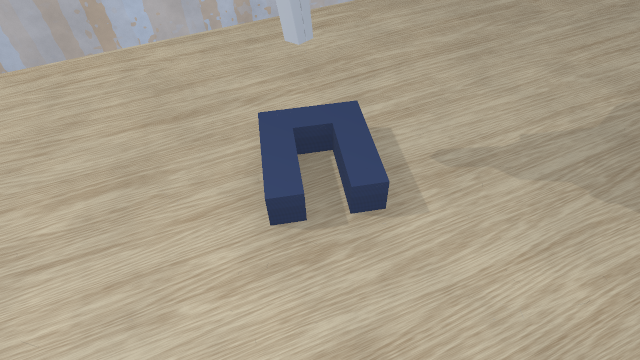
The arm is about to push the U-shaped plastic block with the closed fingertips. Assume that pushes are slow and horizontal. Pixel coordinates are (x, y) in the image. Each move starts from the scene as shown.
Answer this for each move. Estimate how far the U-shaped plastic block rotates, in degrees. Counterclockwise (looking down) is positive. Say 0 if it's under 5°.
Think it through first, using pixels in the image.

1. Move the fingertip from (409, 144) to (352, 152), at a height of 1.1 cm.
Center of mass: (316, 153)
Looking along the push, its line passes 0.1 cm left of the center of mass.
That leaves almost no lever to turn it.
Answer: 0

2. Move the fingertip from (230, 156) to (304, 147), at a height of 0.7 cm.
Center of mass: (316, 153)
Looking along the push, its line passes 1.7 cm left of the center of mass.
Pushing on the left turns it clockwise.
Answer: -17

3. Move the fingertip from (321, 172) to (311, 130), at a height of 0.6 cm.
Center of mass: (316, 153)
Looking along the push, its line passes 0.1 cm right of the center of mass.
That leaves almost no lever to turn it.
Answer: 0

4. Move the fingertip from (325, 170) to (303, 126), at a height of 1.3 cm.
Center of mass: (316, 153)
The line of the push goes through the center of mass.
That leaves almost no lever to turn it.
Answer: 0

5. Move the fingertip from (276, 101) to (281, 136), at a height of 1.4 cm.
Center of mass: (316, 153)
Looking along the push, its line passes 2.6 cm right of the center of mass.
Pushing on the right turns it counterclockwise.
Answer: 13
